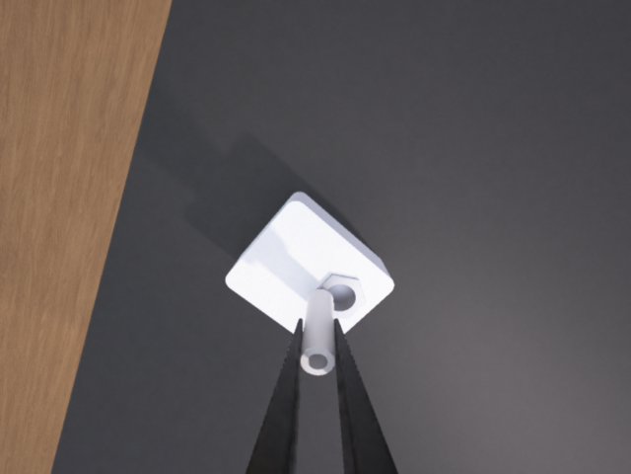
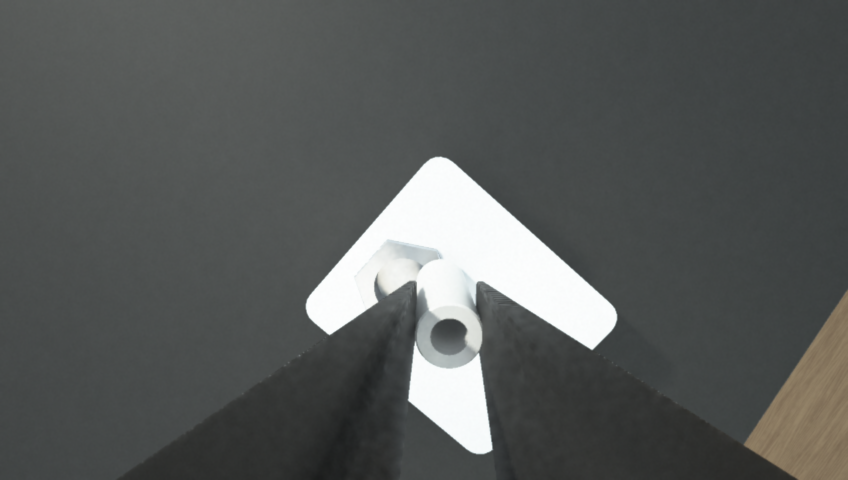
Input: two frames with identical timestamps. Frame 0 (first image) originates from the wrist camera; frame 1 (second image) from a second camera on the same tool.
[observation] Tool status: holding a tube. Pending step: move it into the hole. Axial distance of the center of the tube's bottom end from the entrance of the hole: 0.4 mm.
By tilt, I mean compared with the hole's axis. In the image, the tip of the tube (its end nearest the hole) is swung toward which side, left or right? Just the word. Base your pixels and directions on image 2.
left

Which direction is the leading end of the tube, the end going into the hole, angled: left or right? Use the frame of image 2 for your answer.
left
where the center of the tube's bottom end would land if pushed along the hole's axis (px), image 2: (441, 283)
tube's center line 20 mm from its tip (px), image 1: (319, 321)
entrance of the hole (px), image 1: (340, 298)

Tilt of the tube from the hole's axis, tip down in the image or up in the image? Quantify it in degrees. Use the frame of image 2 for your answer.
0°
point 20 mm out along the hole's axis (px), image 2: (399, 305)

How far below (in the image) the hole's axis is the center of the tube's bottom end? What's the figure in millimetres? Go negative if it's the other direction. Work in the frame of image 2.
-1.5

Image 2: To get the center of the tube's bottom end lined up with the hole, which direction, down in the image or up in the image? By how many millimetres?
1.5 mm down
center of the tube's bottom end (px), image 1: (320, 300)
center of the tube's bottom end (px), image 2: (441, 283)
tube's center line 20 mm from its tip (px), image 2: (443, 301)
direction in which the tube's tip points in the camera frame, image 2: [-0.01, -0.16, 0.99]
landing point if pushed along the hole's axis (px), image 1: (320, 300)
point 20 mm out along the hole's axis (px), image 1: (343, 318)
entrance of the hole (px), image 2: (403, 287)
